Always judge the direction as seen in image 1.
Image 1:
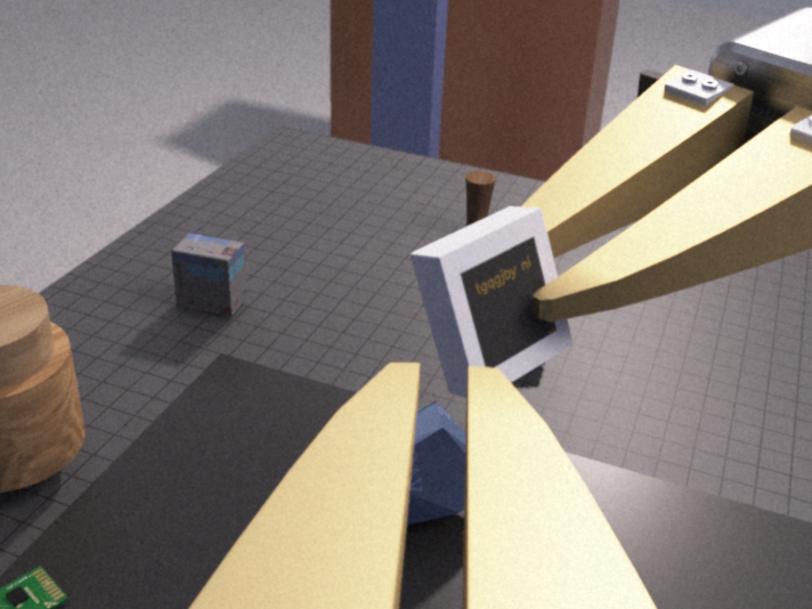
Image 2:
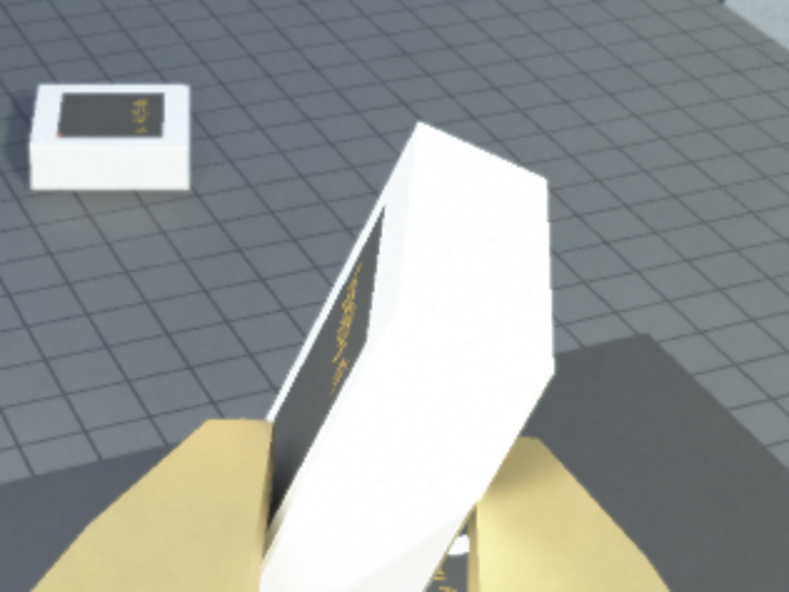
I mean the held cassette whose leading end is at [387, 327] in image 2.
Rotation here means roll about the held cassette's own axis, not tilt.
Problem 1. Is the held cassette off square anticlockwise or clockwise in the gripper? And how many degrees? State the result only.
Anticlockwise, 22°

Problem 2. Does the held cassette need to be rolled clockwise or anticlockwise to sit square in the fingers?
Clockwise

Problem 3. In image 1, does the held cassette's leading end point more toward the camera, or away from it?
Toward
